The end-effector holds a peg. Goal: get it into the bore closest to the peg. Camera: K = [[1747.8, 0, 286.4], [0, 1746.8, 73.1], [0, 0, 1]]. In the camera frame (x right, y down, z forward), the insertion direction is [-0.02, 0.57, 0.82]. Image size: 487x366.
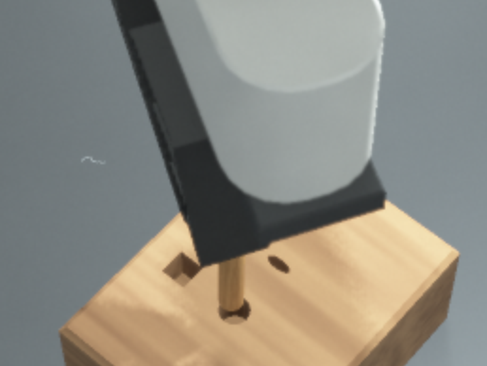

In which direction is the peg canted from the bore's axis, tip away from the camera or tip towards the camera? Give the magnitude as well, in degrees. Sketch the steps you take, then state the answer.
If it were straight, the peg would be seen about 28° from end-on
It's seen about 26° from end-on
Its upper end leans 28 - 26 = 2° towards the camera, so its tip points away from the camera
Answer: 2° away
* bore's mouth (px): (234, 309)
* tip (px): (231, 299)
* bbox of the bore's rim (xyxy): [218, 295, 250, 324]
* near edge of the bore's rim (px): (234, 324)
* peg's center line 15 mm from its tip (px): (231, 270)
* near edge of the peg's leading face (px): (231, 311)
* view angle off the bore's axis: 27°
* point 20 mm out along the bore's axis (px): (233, 269)
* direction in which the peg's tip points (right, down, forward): [-0.03, 0.54, 0.84]
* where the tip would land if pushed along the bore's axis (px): (231, 312)
